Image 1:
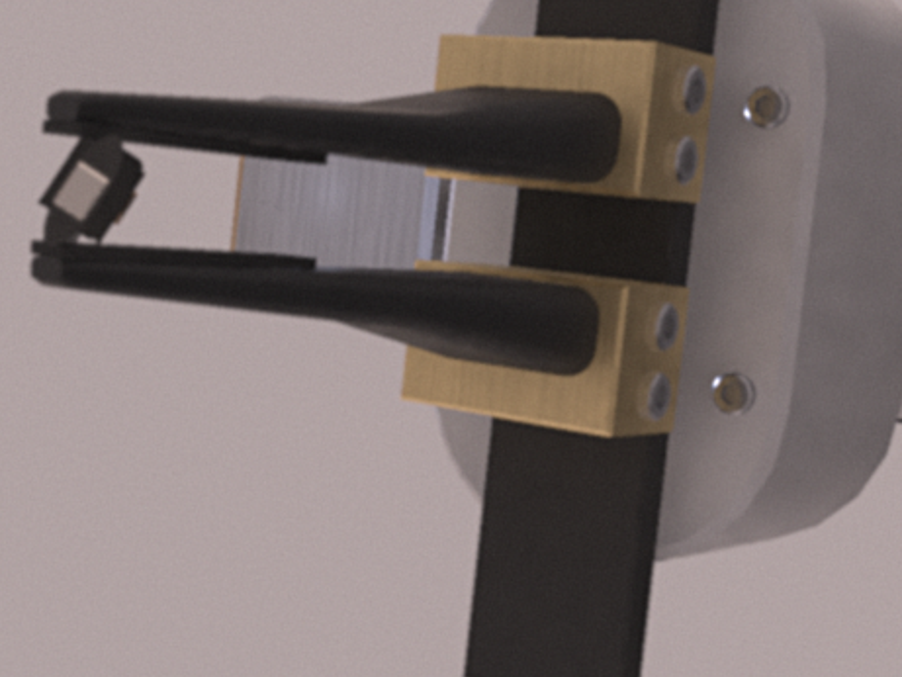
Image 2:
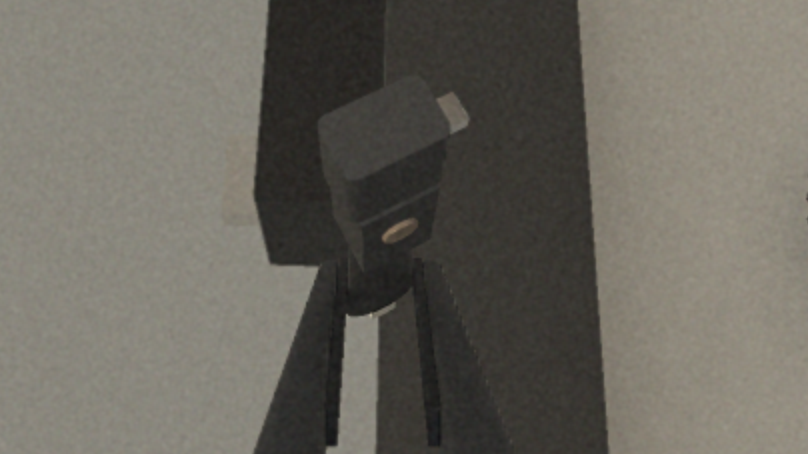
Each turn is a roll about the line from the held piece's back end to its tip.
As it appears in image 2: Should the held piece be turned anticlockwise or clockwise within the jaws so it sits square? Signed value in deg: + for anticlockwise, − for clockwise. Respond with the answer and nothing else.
-28
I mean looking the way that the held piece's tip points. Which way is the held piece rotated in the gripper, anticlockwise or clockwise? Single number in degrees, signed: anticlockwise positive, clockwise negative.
28
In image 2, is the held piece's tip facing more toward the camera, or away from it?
Away
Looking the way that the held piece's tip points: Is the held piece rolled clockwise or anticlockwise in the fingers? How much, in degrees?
Anticlockwise, 28 deg
